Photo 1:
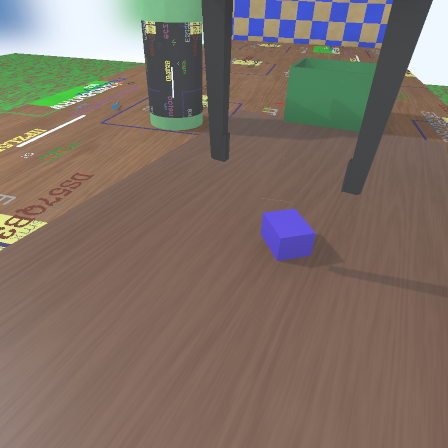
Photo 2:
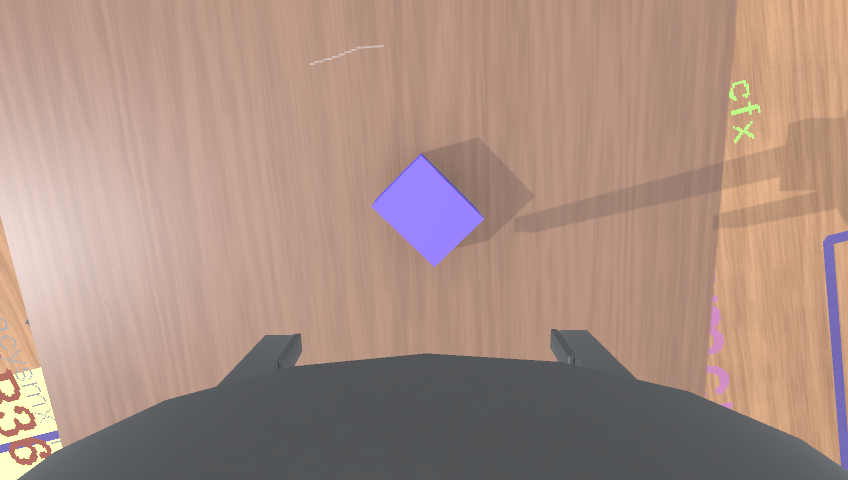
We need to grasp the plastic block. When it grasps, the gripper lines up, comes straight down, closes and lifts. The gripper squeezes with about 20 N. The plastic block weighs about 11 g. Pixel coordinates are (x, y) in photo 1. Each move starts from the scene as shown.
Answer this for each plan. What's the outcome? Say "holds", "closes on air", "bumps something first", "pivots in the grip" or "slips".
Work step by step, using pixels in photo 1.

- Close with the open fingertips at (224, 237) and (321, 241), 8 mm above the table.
Way in: clear.
The fingers overlap it by 10 mm from their tips.
Width at the pads: 23 mm
Once gripped, the pads press on it head-on.
Weight: about 11 g
Center of mass: (286, 233), 6 mm horizontally from the middle of where it's gripped
The pads can hold that.
Answer: holds

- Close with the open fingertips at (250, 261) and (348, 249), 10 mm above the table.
Way in: clear.
Between the pads: nothing. They close 6 mm to the side of it.
Answer: closes on air

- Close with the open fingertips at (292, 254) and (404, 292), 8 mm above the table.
Way in: a finger hits the plastic block at (289, 237).
Answer: bumps something first
